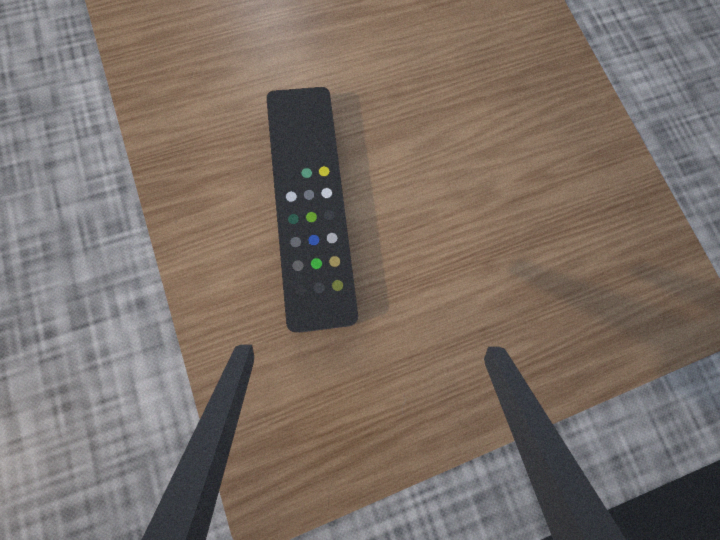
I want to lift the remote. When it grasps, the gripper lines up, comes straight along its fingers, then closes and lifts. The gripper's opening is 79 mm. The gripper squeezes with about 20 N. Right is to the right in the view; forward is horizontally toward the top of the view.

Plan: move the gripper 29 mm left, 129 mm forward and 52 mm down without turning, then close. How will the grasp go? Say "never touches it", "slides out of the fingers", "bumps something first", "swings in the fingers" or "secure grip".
never touches it

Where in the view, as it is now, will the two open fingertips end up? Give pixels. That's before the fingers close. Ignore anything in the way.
(238, 106) and (381, 111)
